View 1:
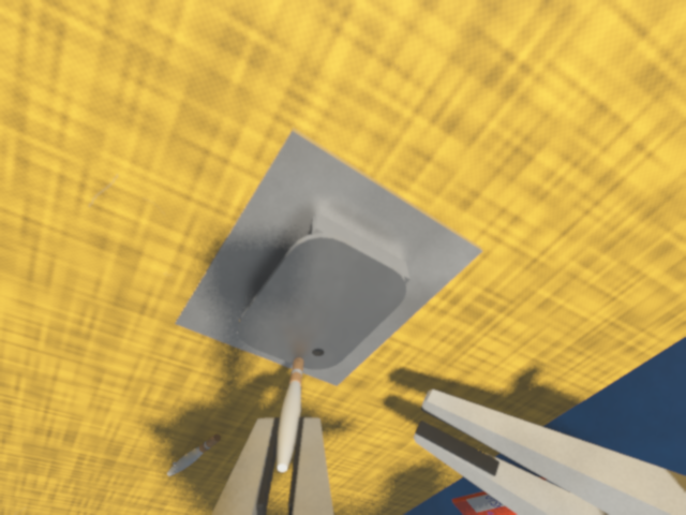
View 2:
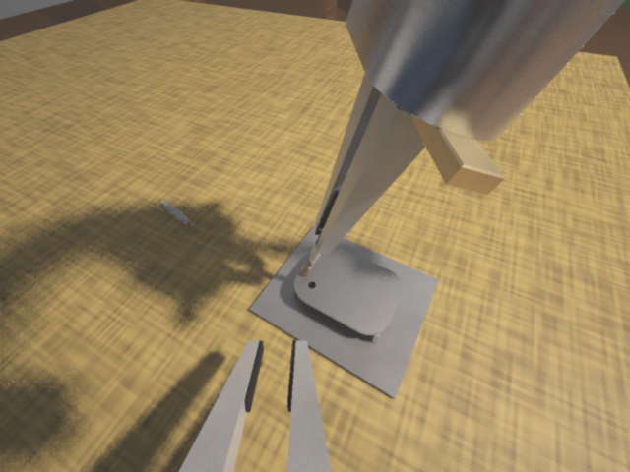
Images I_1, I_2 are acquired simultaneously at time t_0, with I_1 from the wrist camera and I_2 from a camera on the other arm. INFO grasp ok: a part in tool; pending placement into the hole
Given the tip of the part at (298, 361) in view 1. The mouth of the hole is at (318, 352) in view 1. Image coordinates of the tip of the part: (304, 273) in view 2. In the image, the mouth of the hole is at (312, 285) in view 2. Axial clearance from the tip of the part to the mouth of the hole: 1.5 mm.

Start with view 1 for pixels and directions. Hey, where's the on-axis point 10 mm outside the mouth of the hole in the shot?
(317, 370)
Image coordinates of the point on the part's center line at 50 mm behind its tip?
(286, 441)
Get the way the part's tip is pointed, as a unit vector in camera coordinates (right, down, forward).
[-0.02, -0.32, 0.95]
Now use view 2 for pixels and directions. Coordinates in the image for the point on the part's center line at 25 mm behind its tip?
(315, 253)
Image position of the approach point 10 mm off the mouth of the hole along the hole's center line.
(311, 278)
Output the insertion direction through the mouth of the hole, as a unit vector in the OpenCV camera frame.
[0.02, 0.62, 0.79]
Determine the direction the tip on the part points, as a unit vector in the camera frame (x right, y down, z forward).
[-0.31, 0.61, 0.73]
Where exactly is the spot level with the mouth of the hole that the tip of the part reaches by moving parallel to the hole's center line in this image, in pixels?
(304, 274)
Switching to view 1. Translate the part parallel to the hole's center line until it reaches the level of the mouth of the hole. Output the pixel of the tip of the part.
(298, 359)
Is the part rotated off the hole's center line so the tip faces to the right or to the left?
Right
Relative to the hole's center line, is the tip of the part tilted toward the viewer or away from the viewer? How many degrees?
Away, 19°
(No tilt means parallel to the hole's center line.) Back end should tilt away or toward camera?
away
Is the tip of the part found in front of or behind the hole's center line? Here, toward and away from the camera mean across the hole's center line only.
Behind
